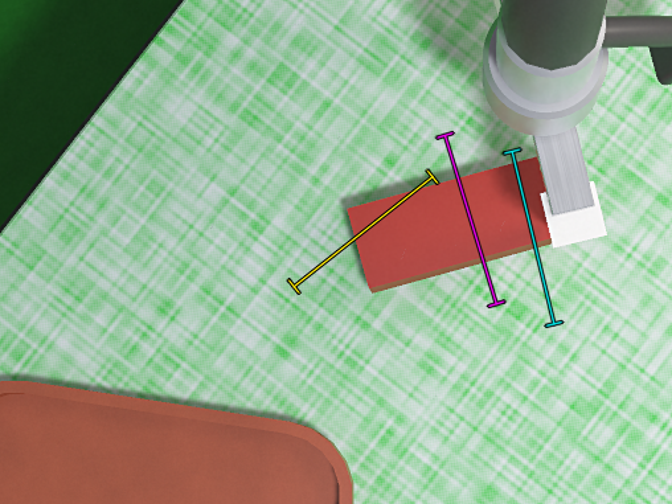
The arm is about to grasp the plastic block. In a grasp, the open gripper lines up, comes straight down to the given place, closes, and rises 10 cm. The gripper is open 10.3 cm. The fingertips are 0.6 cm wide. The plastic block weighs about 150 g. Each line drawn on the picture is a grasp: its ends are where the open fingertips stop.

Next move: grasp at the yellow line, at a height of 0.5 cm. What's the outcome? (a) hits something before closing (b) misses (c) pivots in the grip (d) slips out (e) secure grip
d
